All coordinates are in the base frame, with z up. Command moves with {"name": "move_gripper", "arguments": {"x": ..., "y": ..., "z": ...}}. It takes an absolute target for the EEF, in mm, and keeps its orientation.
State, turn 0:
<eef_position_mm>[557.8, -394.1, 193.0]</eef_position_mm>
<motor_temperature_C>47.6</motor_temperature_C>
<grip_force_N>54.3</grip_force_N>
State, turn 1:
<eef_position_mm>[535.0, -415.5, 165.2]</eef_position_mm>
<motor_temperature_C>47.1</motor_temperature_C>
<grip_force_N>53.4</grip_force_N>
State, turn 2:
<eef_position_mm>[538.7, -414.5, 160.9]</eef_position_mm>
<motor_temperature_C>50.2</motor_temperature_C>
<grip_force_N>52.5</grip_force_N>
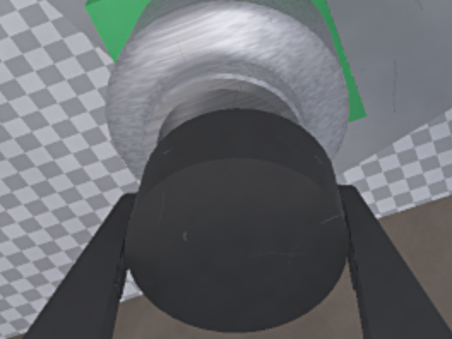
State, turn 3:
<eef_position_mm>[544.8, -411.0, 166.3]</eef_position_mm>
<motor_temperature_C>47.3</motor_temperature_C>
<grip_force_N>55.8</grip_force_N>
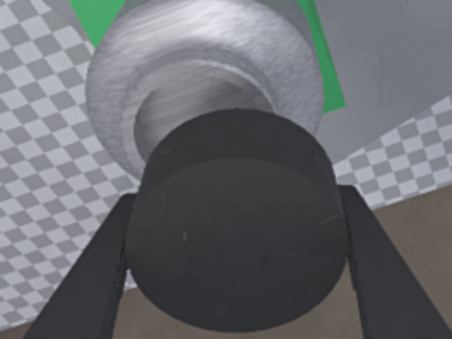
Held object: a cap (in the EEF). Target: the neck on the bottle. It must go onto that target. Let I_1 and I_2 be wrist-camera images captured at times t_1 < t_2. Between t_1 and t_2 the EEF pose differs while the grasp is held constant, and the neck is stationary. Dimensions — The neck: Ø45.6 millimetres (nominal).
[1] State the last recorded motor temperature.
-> 47.3 C
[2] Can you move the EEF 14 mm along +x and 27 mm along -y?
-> {"name": "move_gripper", "arguments": {"x": 558.8, "y": -438.0, "z": 166.3}}
